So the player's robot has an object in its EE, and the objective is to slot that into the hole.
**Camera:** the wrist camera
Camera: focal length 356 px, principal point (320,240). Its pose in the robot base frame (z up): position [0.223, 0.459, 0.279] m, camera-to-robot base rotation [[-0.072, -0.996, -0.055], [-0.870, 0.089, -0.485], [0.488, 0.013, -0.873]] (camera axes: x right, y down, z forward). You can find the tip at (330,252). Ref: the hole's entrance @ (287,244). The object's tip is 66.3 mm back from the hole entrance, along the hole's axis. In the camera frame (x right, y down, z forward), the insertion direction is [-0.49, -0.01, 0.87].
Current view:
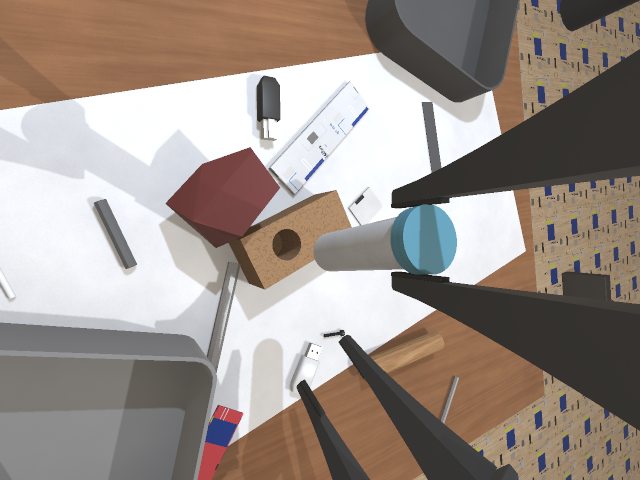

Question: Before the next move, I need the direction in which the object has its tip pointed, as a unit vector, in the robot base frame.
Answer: [-0.11, -0.04, -0.99]

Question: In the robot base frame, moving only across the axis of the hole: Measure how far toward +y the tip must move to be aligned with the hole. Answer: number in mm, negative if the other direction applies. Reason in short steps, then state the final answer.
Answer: Move toward the bottom of the picture ≈ -3.0 mm, along [-0.99, 0.16, 0.00]
Move further from the camera ≈ 2.2 mm, along [-0.16, -0.99, 0.00]
y: -3.0 × 0.16 + 2.2 × -0.99 = -2.7 mm
Answer: -2.7

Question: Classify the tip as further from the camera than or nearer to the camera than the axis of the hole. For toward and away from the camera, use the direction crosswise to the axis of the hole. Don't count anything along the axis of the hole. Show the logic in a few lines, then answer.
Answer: Tip at (330,252), hole at (287,244)
Gap along the axis ≈ 66.3 mm
Pushed straight in, it lands at (283,248)
Its miss has a component of 2.7 px nearer to the camera
Scale that way ≈ 1.24 px/mm
Offset = 2.7 / 1.24 = 2.2 mm
Answer: nearer

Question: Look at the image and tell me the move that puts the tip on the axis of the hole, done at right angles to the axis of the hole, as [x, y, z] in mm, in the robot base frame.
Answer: [2.6, -2.6, 0.0]

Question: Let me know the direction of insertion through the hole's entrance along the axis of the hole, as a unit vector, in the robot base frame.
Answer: [0.00, 0.00, -1.00]

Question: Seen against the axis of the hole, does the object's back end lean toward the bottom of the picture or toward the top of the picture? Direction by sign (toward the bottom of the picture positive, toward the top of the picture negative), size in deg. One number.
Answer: -6

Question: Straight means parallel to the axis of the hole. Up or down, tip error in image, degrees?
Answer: Down 6°

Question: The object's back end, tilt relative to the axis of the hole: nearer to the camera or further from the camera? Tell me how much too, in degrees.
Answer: 3 deg nearer

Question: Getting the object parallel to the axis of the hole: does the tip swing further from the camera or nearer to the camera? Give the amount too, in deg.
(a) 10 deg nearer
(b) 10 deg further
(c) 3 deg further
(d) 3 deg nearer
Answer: d

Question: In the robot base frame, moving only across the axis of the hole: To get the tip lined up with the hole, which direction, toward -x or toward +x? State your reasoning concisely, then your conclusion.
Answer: Move toward the bottom of the picture ≈ -3.0 mm, along [-0.99, 0.16, 0.00]
Move further from the camera ≈ 2.2 mm, along [-0.16, -0.99, 0.00]
x: -3.0 × -0.99 + 2.2 × -0.16 = 2.6 mm
Answer: +x
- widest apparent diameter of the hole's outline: 31 px
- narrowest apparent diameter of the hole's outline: 29 px
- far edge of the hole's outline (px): (301,245)
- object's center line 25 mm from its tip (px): (352,249)
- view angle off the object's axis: 28 deg
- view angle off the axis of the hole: 24 deg
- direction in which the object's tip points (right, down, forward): [-0.44, 0.09, 0.89]
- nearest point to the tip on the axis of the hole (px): (333,247)
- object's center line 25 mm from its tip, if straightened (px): (354,254)
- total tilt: 7 deg
